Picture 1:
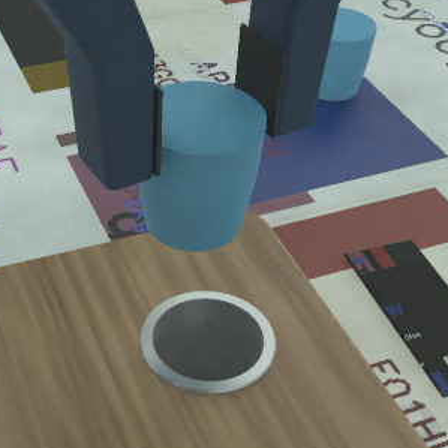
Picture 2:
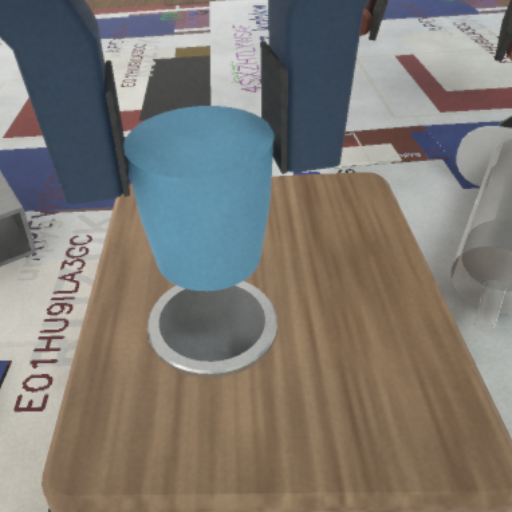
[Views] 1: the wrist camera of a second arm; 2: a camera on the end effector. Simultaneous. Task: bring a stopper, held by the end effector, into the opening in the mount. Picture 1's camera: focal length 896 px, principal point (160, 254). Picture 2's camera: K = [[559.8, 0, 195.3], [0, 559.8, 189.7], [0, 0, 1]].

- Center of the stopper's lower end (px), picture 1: (193, 219)
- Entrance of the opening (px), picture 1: (208, 337)
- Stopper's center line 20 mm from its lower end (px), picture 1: (198, 138)
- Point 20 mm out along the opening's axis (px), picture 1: (213, 270)
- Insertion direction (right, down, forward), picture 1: [-0.02, 0.74, 0.67]
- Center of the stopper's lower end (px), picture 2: (208, 254)
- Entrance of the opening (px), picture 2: (211, 318)
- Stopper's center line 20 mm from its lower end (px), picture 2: (200, 163)
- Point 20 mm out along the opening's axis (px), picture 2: (206, 250)
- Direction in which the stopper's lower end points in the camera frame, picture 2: [0.08, 0.83, 0.55]
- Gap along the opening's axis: 26.4 mm
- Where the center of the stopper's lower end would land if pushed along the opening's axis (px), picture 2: (216, 350)
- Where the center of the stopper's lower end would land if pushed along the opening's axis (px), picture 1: (188, 310)
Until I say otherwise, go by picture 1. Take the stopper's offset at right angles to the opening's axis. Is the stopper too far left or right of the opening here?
left
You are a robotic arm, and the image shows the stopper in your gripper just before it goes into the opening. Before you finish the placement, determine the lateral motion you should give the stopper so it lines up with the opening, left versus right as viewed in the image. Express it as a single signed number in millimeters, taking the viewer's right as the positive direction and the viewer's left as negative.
+4.8 mm
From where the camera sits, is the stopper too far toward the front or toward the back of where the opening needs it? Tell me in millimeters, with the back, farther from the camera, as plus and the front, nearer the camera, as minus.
+7.8 mm
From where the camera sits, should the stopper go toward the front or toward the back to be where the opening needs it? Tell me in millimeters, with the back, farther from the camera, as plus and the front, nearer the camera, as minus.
-7.8 mm
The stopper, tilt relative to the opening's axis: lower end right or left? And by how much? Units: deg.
0°
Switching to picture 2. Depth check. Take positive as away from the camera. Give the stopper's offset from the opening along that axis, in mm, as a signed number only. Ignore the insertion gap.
-9.1
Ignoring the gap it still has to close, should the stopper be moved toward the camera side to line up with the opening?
No
